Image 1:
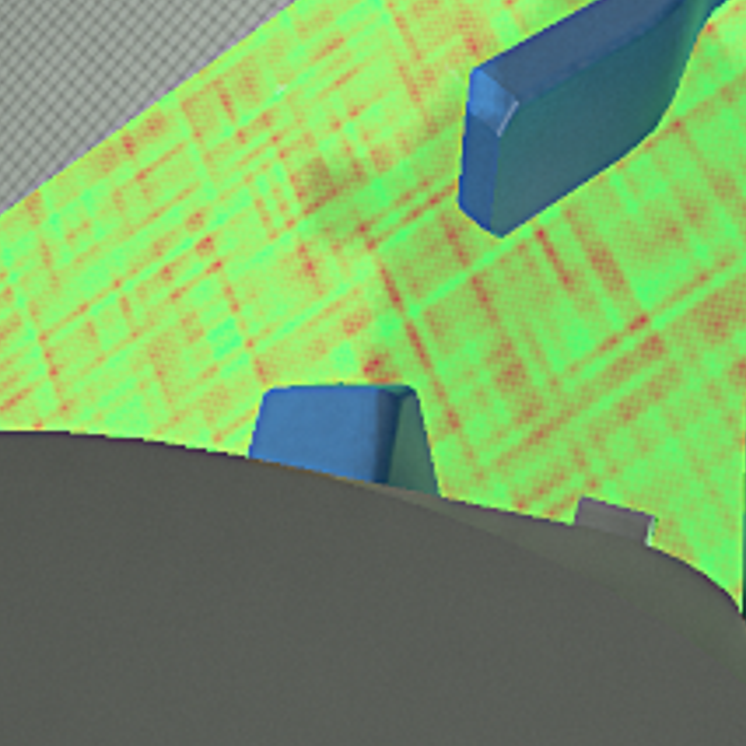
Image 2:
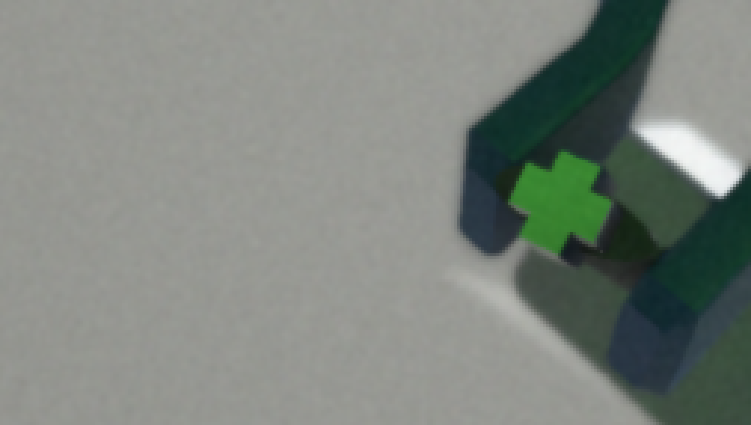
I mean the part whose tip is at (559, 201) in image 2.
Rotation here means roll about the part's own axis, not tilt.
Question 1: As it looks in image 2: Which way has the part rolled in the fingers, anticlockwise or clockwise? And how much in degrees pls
Anticlockwise, 14°
